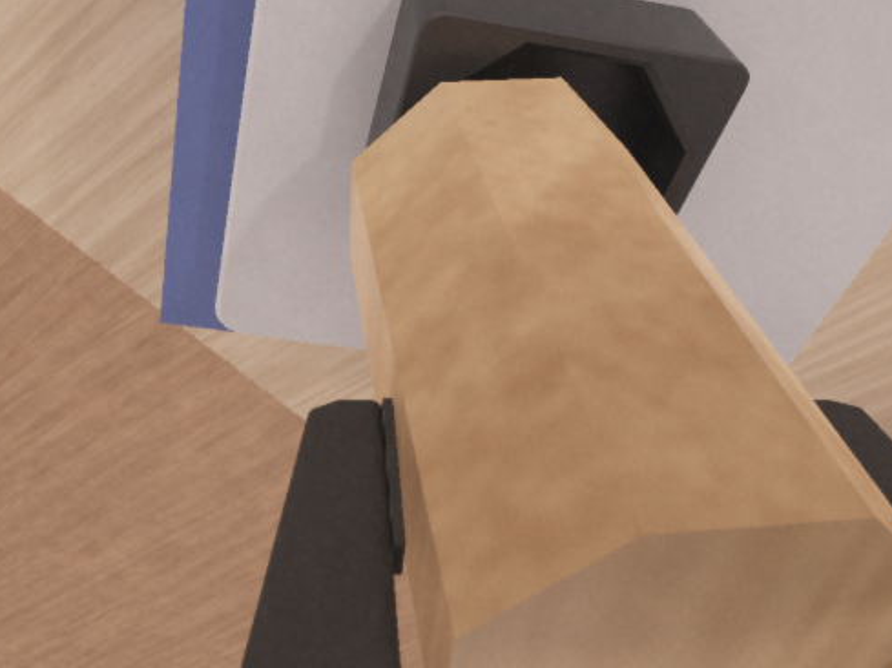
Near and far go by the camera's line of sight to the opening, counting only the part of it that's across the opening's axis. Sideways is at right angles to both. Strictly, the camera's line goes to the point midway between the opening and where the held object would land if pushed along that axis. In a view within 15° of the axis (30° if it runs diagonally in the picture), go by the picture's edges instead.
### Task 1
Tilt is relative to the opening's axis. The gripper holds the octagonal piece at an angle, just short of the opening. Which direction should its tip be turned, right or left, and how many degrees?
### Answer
Right, 4.7 degrees
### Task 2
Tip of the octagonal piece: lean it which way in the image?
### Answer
Right
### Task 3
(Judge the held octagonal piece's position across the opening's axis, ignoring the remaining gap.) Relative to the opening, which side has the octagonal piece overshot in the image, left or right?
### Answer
Left
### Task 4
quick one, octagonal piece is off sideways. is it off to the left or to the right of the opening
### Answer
to the left
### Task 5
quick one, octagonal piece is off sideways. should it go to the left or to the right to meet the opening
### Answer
to the right
